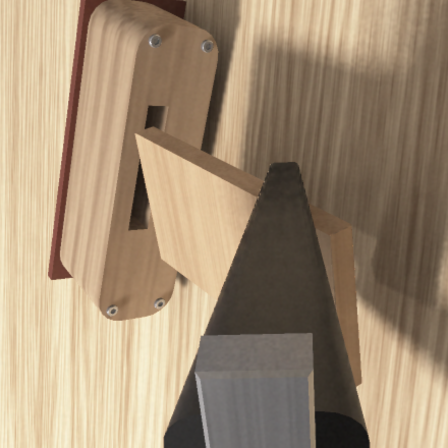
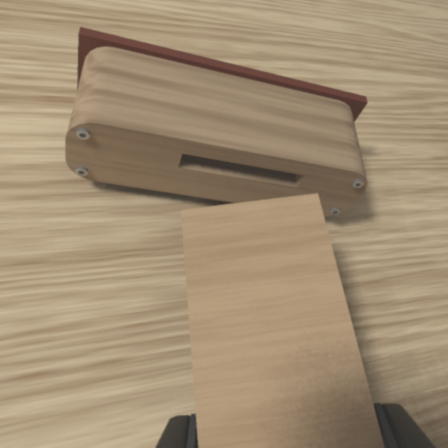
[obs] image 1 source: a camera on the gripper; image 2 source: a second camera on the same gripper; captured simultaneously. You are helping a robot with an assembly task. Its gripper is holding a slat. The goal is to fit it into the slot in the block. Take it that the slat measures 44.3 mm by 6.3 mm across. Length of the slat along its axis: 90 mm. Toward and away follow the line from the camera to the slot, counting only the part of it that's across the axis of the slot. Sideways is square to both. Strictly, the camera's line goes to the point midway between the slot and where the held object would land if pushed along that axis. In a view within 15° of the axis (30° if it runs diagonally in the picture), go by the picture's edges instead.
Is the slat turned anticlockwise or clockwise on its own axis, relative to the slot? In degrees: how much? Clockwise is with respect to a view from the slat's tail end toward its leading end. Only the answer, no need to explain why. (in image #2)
Anticlockwise, 19°
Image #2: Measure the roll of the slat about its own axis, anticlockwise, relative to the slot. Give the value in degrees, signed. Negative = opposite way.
19
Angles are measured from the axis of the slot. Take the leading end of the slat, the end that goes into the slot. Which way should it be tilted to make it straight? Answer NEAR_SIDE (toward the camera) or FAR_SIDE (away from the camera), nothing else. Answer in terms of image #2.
FAR_SIDE
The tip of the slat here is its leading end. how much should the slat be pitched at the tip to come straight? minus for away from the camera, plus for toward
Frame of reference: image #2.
-2°
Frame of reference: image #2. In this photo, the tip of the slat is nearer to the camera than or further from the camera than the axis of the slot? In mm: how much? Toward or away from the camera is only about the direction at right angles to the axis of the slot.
Nearer, 6.6 mm
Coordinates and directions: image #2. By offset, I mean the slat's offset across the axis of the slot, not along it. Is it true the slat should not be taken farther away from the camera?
No
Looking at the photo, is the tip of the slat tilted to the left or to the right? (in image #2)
To the left.
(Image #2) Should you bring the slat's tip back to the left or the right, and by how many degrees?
The right, 6°
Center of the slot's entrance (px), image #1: (147, 169)
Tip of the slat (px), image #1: (157, 194)
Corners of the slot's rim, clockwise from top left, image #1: (148, 105), (168, 106), (147, 229), (128, 230)
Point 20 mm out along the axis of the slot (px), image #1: (176, 193)
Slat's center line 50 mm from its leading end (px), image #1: (246, 251)
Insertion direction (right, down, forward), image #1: [-0.58, -0.42, 0.70]
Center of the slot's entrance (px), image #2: (242, 171)
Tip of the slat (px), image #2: (250, 206)
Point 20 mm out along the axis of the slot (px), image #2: (244, 217)
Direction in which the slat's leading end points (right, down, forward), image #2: [-0.15, -0.84, 0.52]
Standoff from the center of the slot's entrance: 20.1 mm
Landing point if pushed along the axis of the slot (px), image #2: (248, 159)
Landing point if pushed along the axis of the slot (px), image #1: (129, 170)
